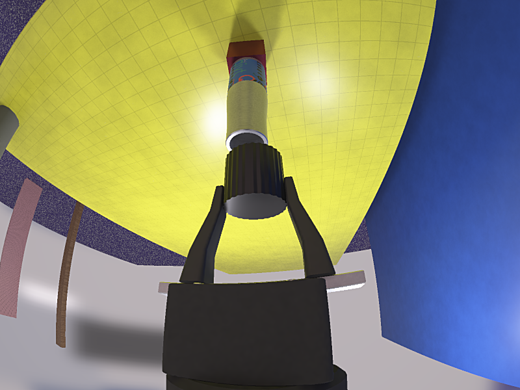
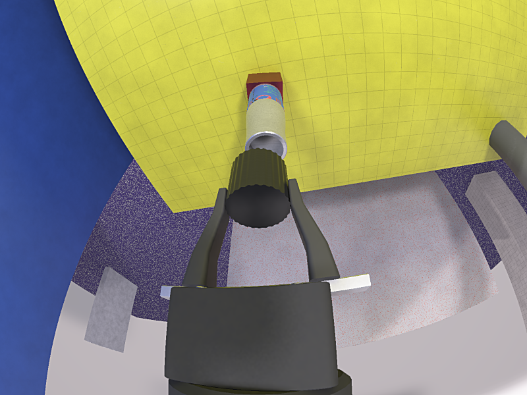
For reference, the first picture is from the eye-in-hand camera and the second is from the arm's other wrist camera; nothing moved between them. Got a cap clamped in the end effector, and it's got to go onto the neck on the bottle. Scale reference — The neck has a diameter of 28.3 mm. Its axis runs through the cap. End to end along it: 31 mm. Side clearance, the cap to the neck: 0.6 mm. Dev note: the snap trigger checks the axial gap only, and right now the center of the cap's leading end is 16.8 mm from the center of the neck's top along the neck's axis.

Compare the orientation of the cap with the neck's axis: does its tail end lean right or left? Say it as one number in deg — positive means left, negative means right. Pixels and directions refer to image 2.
0

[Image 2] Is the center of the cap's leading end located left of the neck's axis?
Yes

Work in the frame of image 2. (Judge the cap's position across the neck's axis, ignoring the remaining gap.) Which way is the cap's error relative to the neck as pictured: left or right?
Left

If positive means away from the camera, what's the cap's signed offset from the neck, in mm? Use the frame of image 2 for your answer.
+4.1 mm

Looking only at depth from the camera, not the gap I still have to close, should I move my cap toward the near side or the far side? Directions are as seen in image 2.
Toward the near side.
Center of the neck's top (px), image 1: [246, 144]
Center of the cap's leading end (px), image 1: [253, 161]
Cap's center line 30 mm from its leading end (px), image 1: [255, 206]
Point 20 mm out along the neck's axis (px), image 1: [246, 169]
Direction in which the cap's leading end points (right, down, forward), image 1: [-0.03, -0.88, 0.47]
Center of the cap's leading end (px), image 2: [259, 171]
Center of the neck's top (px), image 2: [266, 150]
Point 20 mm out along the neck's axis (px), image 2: [266, 169]
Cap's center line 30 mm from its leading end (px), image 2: [258, 207]
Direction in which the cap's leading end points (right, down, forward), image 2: [0.00, -0.71, 0.70]
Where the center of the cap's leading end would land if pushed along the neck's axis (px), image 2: [259, 155]
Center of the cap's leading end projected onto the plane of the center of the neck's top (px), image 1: [253, 140]

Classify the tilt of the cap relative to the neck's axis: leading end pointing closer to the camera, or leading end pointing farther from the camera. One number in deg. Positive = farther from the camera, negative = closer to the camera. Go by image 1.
-1

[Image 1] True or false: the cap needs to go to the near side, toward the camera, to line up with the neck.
False
